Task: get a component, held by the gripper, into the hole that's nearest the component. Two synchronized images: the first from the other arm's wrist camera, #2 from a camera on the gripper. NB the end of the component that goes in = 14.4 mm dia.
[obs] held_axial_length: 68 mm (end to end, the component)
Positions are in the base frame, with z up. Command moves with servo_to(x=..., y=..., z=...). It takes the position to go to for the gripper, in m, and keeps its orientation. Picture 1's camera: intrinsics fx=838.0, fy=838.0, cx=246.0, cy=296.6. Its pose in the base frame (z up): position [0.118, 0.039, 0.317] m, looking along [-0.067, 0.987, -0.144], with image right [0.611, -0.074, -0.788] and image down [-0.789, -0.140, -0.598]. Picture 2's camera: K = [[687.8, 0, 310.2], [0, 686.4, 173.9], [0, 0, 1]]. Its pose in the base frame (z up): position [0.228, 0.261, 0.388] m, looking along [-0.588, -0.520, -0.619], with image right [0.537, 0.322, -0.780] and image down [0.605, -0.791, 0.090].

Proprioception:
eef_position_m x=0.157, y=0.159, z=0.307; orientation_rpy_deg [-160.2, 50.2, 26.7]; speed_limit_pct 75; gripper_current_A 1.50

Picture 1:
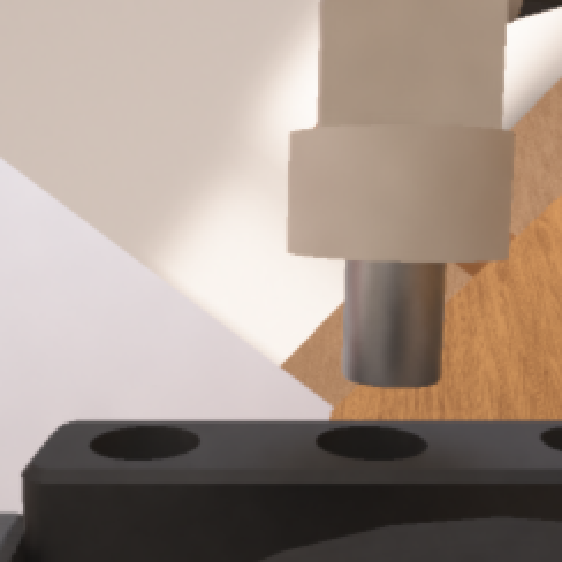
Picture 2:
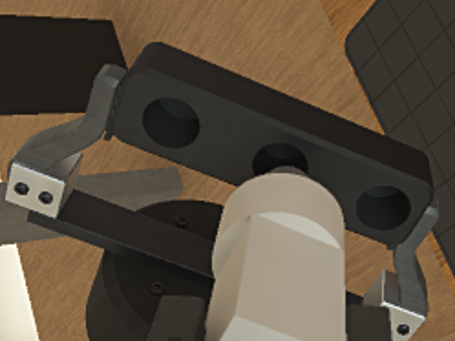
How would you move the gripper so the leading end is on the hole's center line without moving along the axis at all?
servo_to(x=0.155, y=0.159, z=0.309)
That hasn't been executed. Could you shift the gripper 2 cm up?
servo_to(x=0.157, y=0.159, z=0.327)
